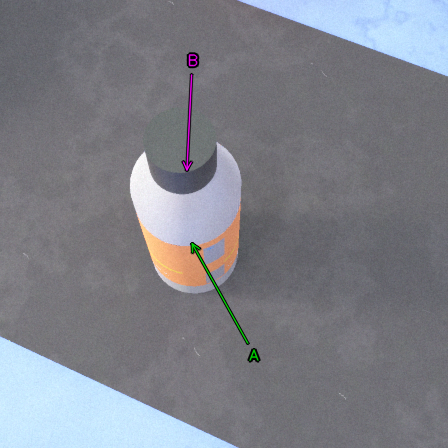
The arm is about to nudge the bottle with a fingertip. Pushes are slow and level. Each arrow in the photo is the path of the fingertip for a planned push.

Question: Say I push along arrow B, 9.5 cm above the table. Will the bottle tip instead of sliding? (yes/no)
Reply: yes
